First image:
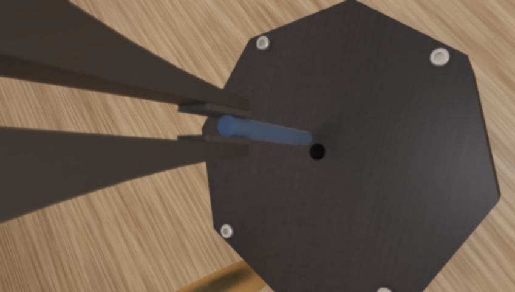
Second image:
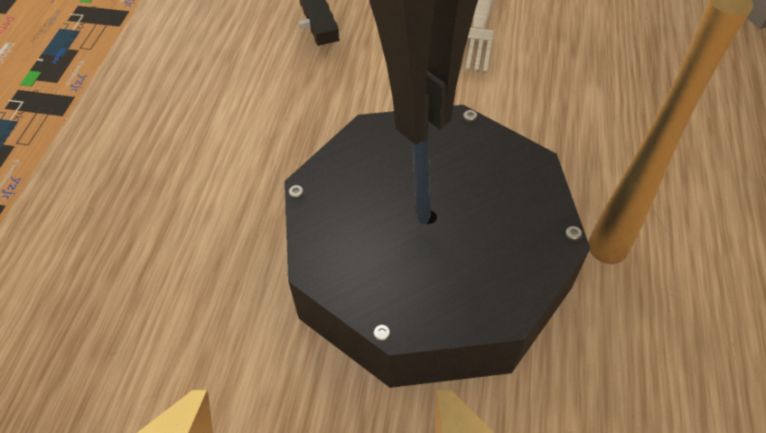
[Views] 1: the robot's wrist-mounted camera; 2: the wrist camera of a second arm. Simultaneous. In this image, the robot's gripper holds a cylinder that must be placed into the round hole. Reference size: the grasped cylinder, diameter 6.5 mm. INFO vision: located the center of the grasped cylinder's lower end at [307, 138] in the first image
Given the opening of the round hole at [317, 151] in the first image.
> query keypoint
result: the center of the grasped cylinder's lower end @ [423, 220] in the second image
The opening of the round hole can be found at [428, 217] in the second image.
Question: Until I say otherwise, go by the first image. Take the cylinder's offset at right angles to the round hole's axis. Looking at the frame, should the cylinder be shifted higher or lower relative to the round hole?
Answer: Lower
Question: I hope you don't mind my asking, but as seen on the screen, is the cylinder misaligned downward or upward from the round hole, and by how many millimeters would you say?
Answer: Upward, 5.3 mm
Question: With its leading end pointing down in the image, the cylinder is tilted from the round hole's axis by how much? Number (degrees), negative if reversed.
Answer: +0.7
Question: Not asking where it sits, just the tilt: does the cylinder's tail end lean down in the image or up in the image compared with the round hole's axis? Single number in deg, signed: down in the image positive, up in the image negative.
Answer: -0.7
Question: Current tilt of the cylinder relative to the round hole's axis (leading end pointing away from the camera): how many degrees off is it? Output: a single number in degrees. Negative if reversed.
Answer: +4.6
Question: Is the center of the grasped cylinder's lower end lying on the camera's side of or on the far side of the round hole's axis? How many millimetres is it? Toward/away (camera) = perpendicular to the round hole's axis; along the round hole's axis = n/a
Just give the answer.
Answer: 2.8 mm to the far side
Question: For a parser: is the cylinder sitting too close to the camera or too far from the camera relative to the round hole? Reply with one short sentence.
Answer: It is too far from the camera.
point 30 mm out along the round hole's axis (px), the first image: [285, 149]
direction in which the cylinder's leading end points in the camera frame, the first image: [0.47, 0.04, 0.88]
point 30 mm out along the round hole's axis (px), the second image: [431, 175]
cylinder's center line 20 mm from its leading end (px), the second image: [422, 190]
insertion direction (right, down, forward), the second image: [0.02, 0.57, 0.82]
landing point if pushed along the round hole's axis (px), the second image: [423, 227]
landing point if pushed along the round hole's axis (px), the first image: [312, 139]
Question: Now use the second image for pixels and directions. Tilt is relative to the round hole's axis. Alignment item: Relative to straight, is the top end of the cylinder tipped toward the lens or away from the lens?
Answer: The top end is tipped 2.9° away from the lens.
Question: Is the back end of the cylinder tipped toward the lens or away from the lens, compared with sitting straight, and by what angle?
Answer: Away from the lens, 2.9°
